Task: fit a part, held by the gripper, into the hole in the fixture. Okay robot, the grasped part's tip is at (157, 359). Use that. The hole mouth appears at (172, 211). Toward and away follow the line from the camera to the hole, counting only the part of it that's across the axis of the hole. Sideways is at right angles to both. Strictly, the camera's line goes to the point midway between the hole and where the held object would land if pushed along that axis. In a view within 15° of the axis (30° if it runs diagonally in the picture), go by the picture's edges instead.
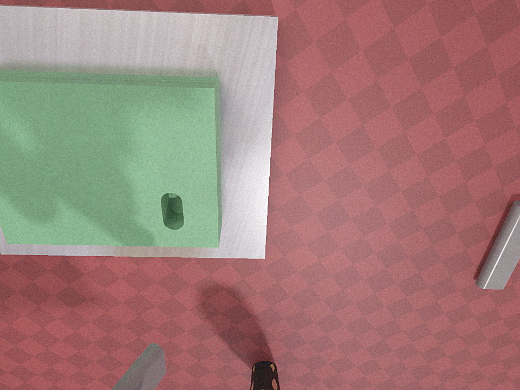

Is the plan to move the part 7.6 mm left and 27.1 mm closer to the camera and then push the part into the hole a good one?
No. Tilt the part's tail end 22° right, pivoting on its tip. Then make that move, and guide it straight in.

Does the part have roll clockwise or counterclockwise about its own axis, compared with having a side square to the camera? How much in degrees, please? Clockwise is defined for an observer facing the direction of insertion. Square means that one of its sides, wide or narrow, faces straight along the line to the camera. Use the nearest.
counterclockwise, 29°

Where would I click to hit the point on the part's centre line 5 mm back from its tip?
(144, 375)

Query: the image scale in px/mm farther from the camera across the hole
3.0

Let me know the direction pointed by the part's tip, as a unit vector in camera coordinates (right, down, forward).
[0.35, -0.37, 0.86]

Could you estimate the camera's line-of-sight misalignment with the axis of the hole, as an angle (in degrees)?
35°

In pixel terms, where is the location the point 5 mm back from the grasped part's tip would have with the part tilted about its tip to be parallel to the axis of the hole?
(152, 378)

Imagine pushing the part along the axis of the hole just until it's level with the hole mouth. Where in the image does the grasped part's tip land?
(176, 286)
